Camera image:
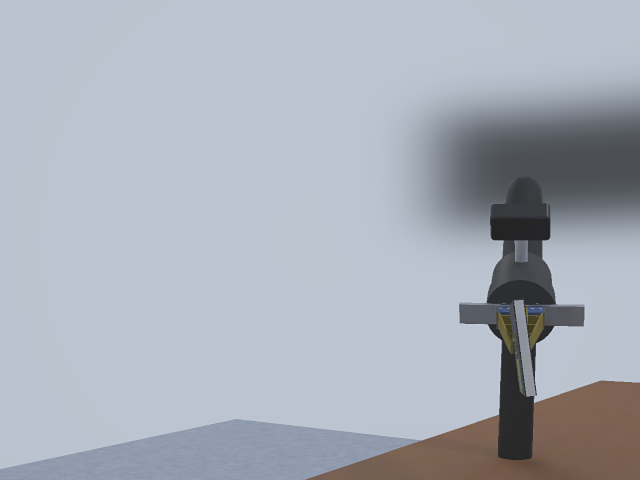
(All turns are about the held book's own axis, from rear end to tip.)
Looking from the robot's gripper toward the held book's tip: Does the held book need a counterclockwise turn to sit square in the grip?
yes

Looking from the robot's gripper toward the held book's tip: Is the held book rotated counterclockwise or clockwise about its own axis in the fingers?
clockwise
